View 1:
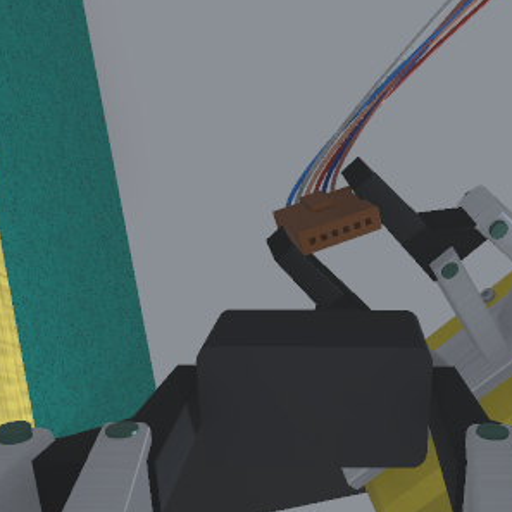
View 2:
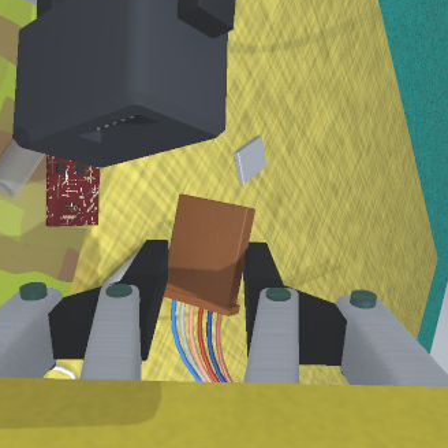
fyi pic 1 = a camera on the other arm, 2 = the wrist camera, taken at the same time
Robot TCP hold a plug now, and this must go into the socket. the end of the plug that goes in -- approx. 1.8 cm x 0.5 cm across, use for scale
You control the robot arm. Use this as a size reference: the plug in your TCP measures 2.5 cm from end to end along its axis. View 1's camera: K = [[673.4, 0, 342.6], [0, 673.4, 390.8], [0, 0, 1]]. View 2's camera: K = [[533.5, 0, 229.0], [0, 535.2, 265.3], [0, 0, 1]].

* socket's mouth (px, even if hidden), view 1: x=349, y=380
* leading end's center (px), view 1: x=340, y=231
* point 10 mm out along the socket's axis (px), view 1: x=348, y=363
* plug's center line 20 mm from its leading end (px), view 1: x=318, y=213
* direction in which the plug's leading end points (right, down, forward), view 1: [0.26, 0.42, -0.87]
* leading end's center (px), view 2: x=217, y=200
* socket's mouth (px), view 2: x=117, y=129
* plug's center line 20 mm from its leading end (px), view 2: x=200, y=285
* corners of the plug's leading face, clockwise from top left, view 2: x=178, y=193, x=189, y=195, x=256, y=208, x=247, y=207
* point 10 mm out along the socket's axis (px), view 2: x=115, y=182
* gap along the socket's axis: 7.9 mm
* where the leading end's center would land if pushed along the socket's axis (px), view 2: x=218, y=167
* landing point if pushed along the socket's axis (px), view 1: x=340, y=238
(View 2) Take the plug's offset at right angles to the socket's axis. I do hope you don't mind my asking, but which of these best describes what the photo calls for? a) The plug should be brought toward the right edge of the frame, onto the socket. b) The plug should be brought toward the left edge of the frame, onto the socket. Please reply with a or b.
b
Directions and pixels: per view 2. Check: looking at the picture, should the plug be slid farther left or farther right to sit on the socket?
Farther left
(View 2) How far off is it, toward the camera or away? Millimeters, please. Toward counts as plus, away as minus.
-22.2 mm
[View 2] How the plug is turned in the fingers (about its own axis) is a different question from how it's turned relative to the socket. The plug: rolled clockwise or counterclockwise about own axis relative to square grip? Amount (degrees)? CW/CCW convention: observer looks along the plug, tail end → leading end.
counterclockwise, 26°
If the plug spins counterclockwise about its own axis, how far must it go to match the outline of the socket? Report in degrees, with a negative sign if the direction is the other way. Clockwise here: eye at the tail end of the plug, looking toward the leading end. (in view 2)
16
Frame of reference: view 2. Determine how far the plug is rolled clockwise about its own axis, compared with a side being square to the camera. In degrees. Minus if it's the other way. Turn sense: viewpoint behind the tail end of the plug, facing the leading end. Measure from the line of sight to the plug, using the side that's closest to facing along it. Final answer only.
-27
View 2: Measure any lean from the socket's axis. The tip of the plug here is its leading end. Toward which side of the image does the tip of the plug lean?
Right
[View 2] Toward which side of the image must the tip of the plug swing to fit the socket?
Left
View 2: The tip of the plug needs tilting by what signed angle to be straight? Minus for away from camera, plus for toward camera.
-13°
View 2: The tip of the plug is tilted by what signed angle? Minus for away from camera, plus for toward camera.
+13°
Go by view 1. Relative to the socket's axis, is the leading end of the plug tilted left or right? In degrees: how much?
right, 15°
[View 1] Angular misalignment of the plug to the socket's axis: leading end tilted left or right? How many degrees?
right, 15°
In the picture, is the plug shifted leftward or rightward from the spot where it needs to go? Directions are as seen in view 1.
It's shifted leftward.
